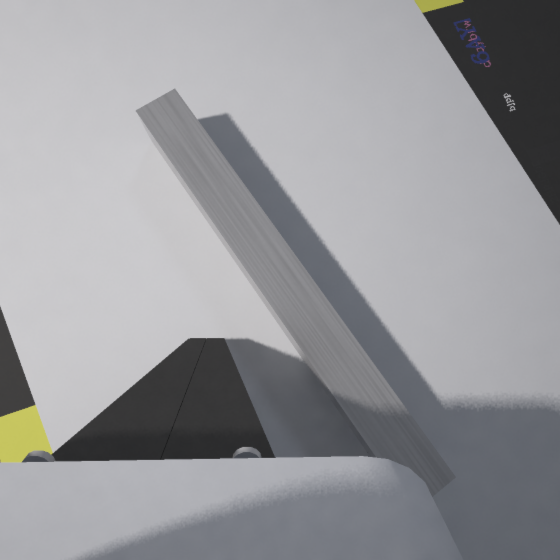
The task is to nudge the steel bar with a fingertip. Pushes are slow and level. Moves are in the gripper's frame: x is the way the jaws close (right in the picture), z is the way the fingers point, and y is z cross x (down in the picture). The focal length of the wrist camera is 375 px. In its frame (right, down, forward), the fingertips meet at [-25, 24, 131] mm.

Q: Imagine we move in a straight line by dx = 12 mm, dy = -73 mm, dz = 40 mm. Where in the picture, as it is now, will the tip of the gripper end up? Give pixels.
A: [245, 134]

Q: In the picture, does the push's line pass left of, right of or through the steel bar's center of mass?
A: Left of it

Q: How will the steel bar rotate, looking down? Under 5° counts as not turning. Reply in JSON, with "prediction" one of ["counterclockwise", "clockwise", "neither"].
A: {"prediction": "clockwise"}
